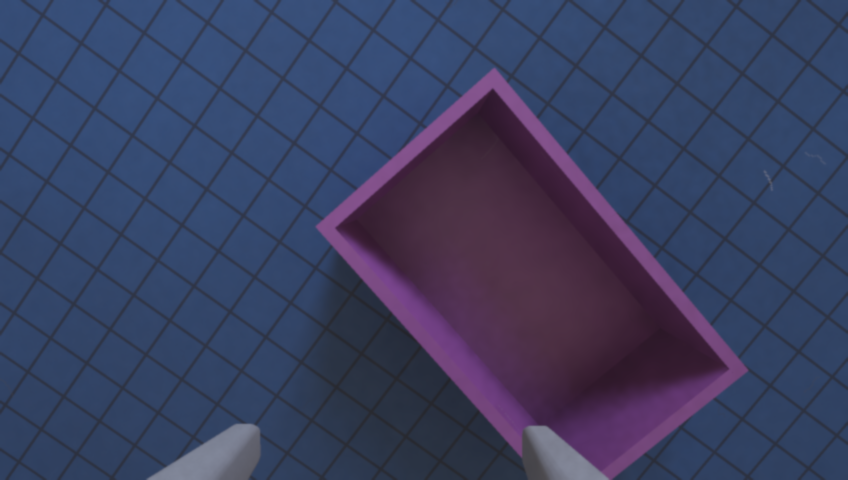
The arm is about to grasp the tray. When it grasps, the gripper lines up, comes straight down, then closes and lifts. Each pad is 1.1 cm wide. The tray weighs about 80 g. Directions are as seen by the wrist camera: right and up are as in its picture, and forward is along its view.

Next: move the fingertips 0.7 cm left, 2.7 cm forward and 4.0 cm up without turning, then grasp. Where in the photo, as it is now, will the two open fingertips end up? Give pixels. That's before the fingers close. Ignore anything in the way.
(265, 282) and (483, 283)

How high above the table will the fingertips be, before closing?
3.8 cm

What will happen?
It's held firmly, and lifts cleanly.

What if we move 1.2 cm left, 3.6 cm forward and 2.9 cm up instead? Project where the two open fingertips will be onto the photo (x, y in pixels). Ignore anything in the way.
(259, 314) and (465, 314)
